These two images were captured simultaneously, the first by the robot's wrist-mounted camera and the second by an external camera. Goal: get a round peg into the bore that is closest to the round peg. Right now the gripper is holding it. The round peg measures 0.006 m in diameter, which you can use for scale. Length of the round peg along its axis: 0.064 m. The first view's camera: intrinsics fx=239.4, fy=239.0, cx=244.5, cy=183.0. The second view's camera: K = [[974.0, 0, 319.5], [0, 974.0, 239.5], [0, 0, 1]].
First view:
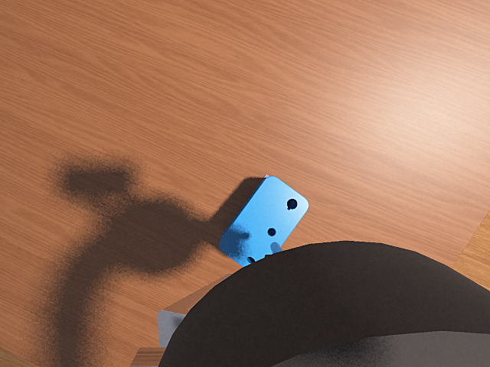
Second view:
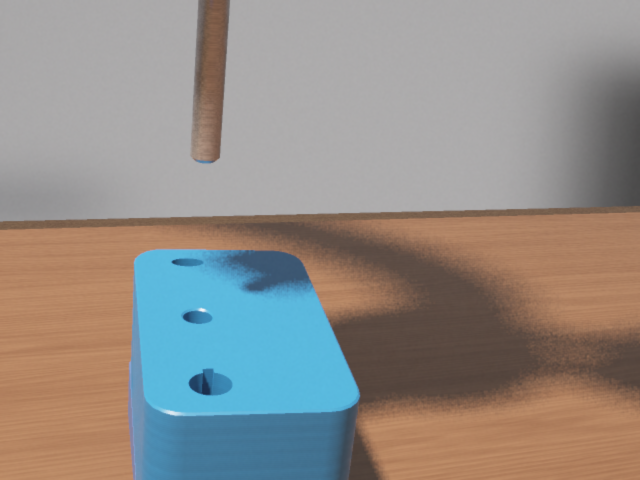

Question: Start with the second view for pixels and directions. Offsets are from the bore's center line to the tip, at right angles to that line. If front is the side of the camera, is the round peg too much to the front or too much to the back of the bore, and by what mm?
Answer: Too much to the back, 2.9 mm.
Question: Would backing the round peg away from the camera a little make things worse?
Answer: Yes
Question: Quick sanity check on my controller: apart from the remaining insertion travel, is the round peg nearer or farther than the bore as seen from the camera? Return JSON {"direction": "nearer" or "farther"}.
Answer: {"direction": "farther"}
